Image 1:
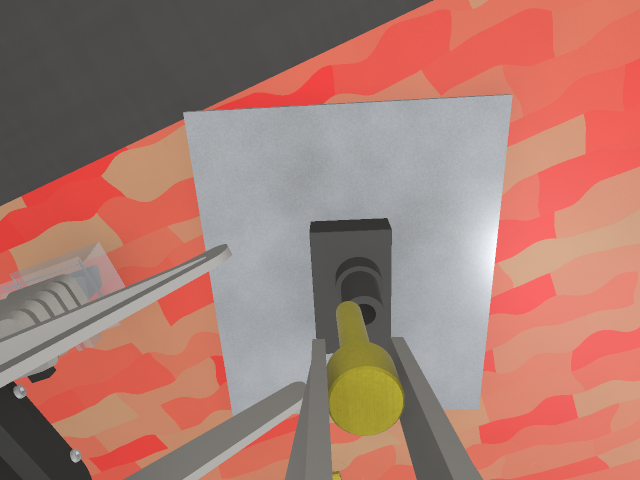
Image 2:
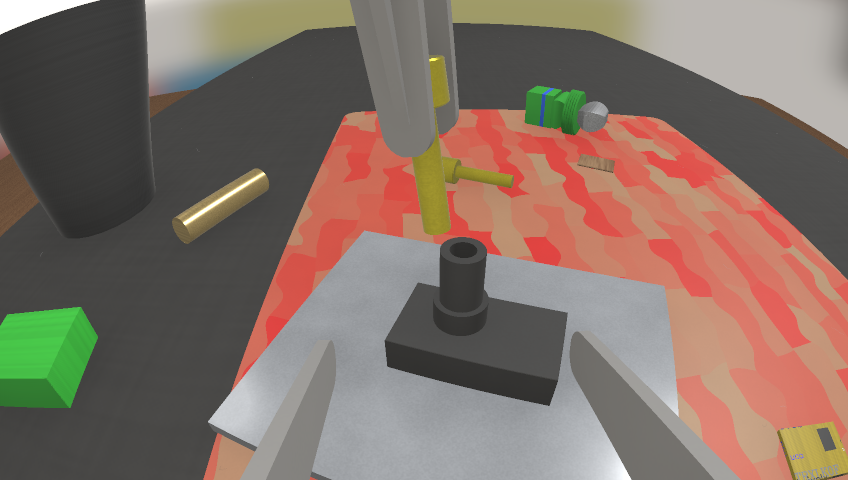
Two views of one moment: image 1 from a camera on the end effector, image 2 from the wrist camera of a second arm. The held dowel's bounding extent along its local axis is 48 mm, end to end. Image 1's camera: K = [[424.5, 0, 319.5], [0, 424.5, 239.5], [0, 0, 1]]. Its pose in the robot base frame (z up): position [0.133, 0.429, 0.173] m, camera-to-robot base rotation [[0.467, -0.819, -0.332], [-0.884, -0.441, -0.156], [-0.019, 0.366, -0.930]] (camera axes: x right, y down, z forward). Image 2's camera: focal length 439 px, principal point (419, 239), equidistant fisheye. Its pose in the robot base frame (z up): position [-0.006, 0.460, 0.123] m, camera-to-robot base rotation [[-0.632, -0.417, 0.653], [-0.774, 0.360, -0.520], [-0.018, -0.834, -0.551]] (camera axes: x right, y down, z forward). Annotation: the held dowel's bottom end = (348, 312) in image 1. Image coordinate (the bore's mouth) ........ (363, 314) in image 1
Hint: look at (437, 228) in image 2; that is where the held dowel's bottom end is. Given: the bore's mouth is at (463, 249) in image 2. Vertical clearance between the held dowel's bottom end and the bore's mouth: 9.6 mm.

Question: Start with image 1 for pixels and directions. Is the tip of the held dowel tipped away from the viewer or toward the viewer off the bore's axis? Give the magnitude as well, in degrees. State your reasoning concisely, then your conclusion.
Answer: If it were straight, the held dowel would be seen about 31° from end-on
It's seen about 23° from end-on
Its tail end leans 31 - 23 = 8° toward the viewer, so its tip points away from the viewer
Final answer: Away, 8°
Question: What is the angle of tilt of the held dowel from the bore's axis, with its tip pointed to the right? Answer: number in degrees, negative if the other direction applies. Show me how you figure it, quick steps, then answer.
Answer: Tip at (348, 312)
30 mm back along its center line: (357, 360)
If it were straight, that would be at (353, 376)
The difference has a component of 5.9 px to the right
At about 4.03 px/mm, that's 5.9 / 4.03 = 1.5 mm
Its tail end leans asin(1.5 / 30) = 3° that way, so its tip points to the left
Final answer: -3
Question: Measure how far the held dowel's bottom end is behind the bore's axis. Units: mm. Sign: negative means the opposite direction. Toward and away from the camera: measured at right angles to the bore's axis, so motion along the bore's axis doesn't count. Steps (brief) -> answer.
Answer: Image 1: tip at (348, 312), bore at (363, 314)
Image 2: tip at (437, 228), bore at (463, 249)
Let g be the gap along the axis, d the offset away from image 1's camera, and s the offset to the right in image 1
s ≈ -4.8 mm
In image 1 it looks -1.1 mm out along the axis: 0.53 g + 0.85 d + 0.03 s = -1.1
In image 2 it looks 5.8 mm out along the axis: 0.82 g - 0.09 d + 0.56 s = 5.8
Solving: g = 9.6 mm, d = -7.1 mm
Final answer: -7.1
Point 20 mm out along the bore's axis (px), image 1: (368, 350)
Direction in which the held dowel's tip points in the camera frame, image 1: [-0.01, -0.22, 0.98]
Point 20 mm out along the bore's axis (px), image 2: (465, 191)
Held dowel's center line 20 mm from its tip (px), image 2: (427, 162)
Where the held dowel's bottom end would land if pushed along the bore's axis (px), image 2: (437, 255)
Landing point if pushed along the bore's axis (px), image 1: (347, 297)
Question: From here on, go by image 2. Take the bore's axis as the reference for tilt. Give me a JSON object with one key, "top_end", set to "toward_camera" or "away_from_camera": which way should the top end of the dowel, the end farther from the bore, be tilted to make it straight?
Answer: {"top_end": "toward_camera"}
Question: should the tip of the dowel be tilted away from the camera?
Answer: yes
